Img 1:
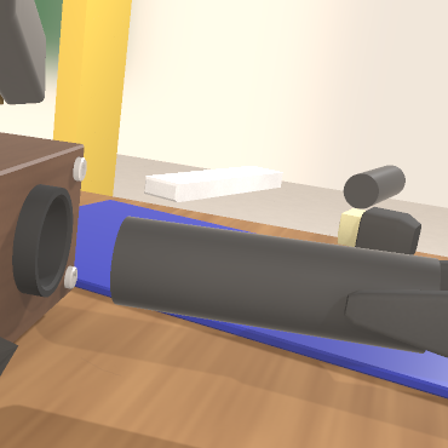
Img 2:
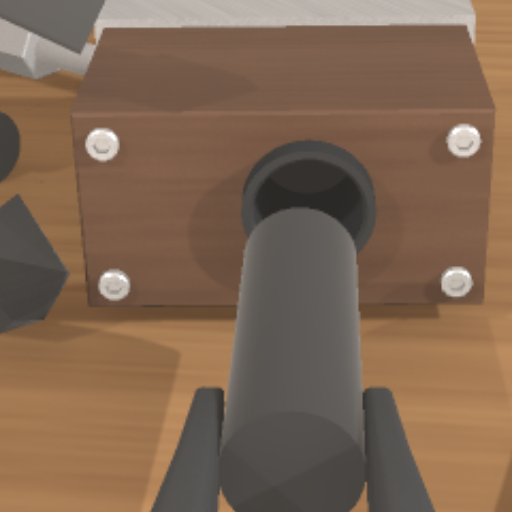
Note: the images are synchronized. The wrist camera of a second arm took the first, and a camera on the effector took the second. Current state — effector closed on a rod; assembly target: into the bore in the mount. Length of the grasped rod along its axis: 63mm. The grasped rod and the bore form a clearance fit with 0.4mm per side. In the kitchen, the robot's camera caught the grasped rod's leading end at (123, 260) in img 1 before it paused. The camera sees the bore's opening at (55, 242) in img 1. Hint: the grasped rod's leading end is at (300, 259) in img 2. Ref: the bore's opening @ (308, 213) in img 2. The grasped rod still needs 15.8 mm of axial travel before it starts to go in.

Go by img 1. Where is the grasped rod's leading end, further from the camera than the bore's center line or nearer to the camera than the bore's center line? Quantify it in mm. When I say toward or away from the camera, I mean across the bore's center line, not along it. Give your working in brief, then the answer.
Img 1: tip at (123, 260), bore at (55, 242)
Img 2: tip at (300, 259), bore at (308, 213)
Let g be the gap along the axis, d the offset away from img 1's camera, and s the offset downward in img 1
s ≈ 1.3 mm
In img 1 it looks 14.7 mm out along the axis: 0.95 g + 0.3 d = 14.7
In img 2 it looks -1.6 mm across the axis (right is positive): 0.96 d - 0.29 s = -1.6
Solving: g = 15.9 mm, d = -1.3 mm
So: Nearer, 1.3 mm
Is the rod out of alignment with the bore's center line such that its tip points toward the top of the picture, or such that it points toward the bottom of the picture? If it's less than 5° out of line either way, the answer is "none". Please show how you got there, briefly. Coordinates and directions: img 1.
Tip at (123, 260)
30 mm back along its center line: (263, 281)
If it were straight, that would be at (263, 284)
The difference has a component of 2.8 px toward the top of the picture
At about 4.86 px/mm, that's 2.8 / 4.86 = 0.6 mm
Its tail end leans asin(0.6 / 30) = 1° that way, so its tip points toward the bottom of the picture
So: none
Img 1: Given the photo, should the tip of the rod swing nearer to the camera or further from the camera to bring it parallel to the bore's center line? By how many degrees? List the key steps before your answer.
If it were straight, the rod would be seen about 78° from end-on
It's seen about 76° from end-on
Its tail end leans 78 - 76 = 2° nearer to the camera, so its tip points further from the camera
So: Nearer, 2°
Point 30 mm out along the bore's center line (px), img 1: (189, 265)
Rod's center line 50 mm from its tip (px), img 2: (293, 420)
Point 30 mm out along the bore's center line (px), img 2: (310, 294)
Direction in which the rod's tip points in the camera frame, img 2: [0.02, -0.45, 0.89]
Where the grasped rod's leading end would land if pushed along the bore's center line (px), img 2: (300, 218)
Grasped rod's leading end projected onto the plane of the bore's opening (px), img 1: (52, 248)
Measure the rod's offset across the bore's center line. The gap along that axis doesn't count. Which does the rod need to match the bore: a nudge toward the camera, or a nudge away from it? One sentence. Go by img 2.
It needs a nudge toward the camera.
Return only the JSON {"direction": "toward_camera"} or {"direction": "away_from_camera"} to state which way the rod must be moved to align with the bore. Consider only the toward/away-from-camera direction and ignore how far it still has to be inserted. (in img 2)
{"direction": "toward_camera"}
